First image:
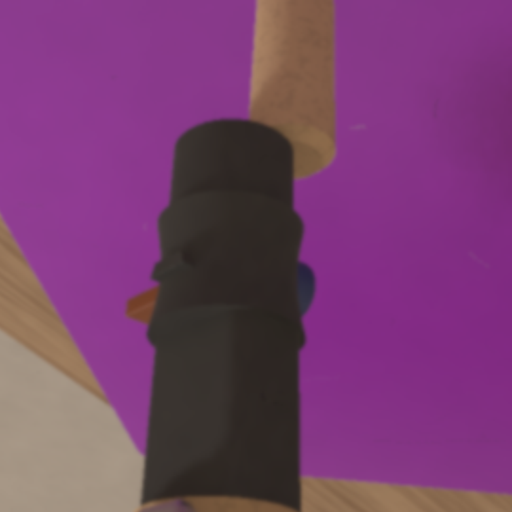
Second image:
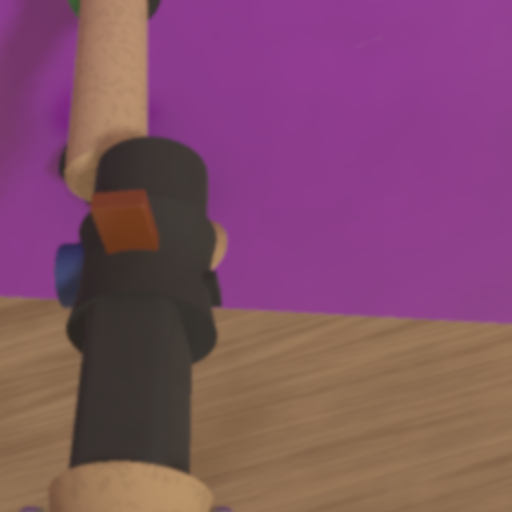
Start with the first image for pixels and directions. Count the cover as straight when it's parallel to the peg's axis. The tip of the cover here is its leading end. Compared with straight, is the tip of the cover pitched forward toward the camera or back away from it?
The tip is pitched forward toward the camera.
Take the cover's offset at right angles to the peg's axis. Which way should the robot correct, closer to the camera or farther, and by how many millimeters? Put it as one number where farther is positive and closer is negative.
+3.5 mm
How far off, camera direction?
3.5 mm too close to the camera.
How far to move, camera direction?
3.5 mm away from the camera.
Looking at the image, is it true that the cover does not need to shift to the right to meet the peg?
No
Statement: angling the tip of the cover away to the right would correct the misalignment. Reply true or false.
true
